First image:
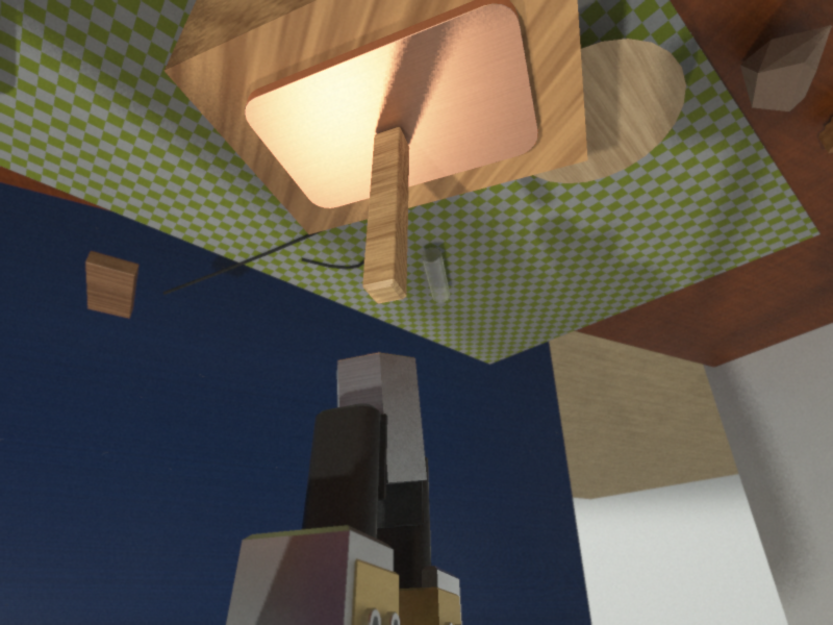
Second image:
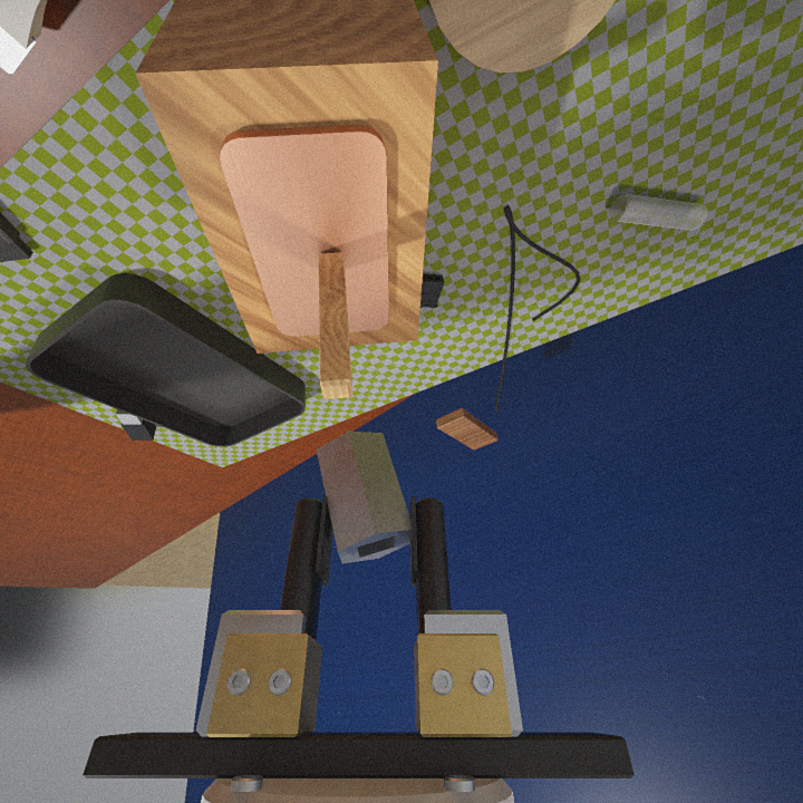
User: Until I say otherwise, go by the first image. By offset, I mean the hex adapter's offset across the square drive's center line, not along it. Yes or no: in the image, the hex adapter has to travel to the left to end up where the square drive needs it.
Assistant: No

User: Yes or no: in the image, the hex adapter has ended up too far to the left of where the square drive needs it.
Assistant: Yes

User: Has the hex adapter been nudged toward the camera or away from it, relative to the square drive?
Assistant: Away from it

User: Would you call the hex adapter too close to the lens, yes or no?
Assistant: No

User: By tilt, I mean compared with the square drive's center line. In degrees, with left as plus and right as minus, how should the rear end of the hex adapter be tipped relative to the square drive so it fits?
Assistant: +6.5°

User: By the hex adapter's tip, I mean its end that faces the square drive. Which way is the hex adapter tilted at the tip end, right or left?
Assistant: Left

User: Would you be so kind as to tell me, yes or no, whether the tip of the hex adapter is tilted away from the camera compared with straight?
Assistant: No

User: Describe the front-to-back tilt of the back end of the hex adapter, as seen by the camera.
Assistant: Leaning away from the camera

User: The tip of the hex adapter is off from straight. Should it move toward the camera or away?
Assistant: away
